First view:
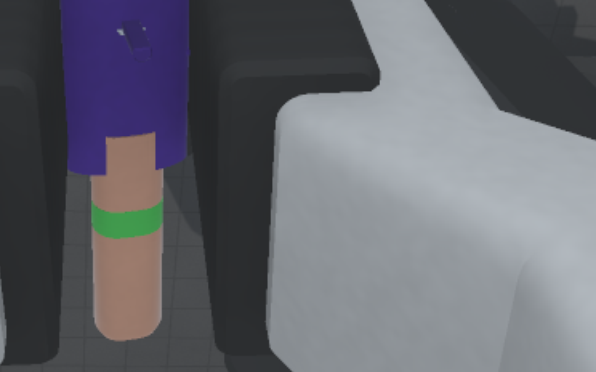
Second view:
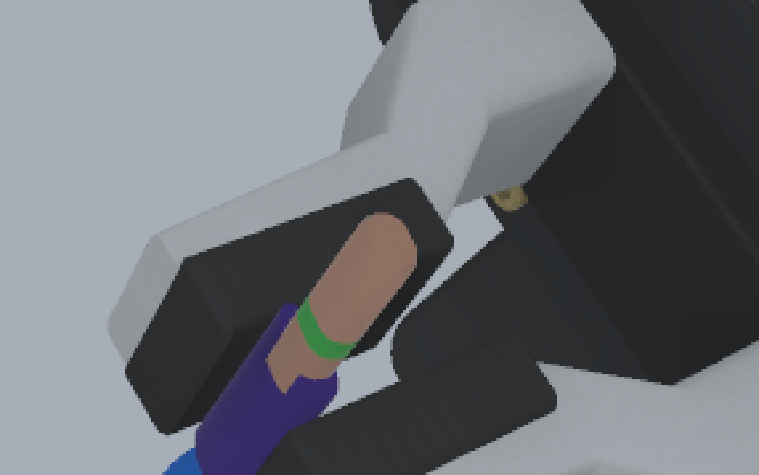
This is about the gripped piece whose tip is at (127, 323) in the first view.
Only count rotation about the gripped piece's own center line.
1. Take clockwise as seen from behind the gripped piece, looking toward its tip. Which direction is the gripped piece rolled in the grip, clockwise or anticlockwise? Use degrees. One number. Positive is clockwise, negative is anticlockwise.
-10
